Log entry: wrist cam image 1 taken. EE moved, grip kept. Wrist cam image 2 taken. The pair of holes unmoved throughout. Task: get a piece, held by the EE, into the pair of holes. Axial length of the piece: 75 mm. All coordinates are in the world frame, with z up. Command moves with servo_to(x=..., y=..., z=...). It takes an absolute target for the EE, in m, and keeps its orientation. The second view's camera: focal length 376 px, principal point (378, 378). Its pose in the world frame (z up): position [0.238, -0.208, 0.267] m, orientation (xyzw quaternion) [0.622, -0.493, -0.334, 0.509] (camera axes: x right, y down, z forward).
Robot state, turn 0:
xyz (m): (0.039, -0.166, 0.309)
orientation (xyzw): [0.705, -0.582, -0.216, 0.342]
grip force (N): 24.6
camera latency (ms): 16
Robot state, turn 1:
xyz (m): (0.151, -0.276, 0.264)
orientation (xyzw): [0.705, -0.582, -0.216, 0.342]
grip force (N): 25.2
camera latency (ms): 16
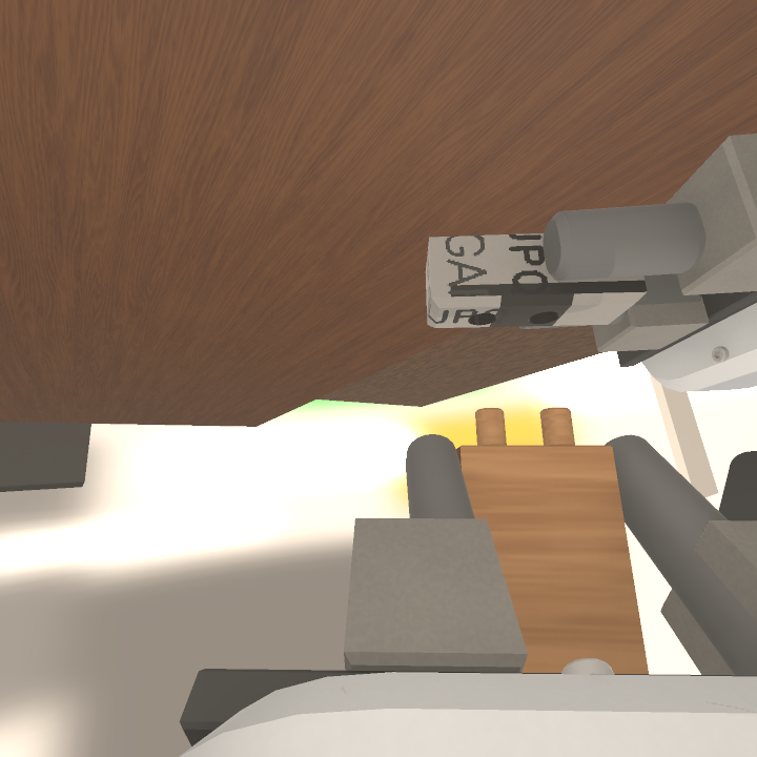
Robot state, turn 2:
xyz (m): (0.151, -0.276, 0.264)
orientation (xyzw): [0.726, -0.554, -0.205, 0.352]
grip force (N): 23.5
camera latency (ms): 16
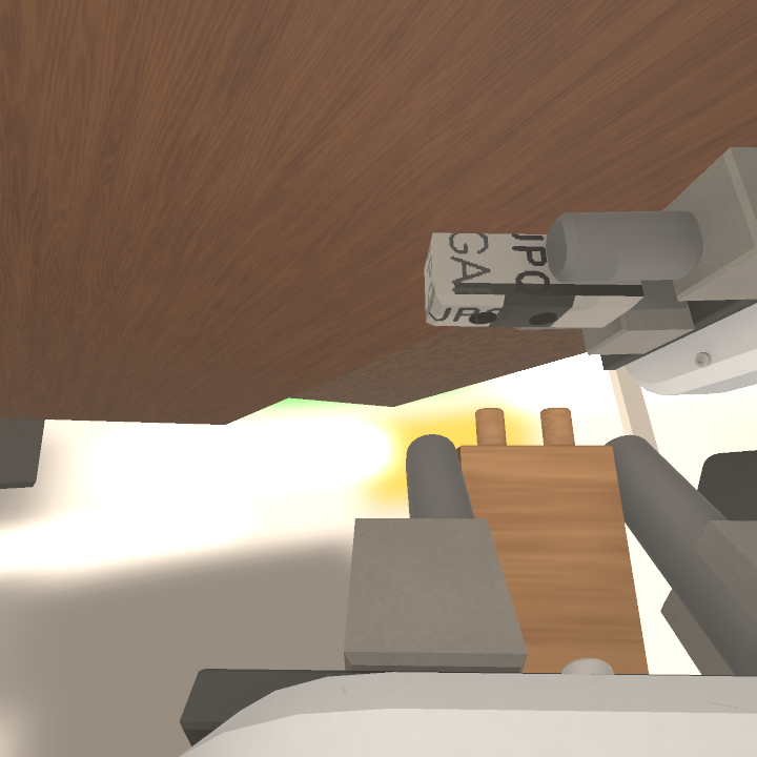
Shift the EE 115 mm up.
servo_to(x=0.151, y=-0.276, z=0.379)

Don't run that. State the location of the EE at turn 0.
(0.039, -0.166, 0.309)

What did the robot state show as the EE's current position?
(0.151, -0.276, 0.264)
